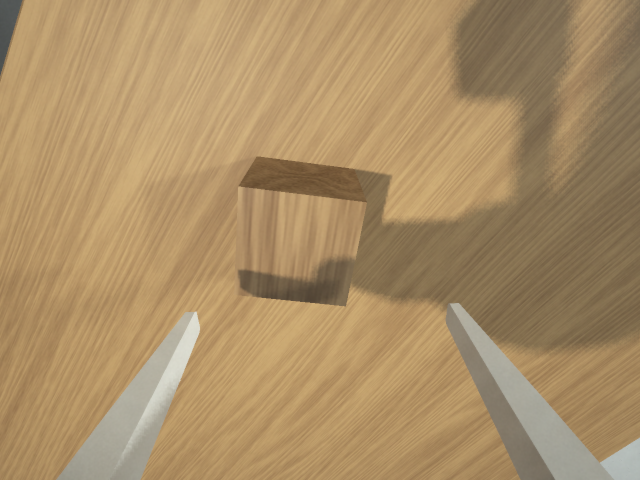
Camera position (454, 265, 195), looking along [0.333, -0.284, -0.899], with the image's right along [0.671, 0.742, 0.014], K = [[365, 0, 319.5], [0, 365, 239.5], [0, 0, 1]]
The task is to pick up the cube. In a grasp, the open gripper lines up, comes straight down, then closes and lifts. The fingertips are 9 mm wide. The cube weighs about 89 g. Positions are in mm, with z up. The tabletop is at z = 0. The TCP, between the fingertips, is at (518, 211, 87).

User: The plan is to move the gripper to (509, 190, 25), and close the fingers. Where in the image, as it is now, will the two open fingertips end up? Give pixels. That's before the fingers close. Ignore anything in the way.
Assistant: (193, 256) and (365, 251)

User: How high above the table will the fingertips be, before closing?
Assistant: 25 mm

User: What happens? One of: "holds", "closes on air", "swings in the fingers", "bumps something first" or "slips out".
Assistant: holds
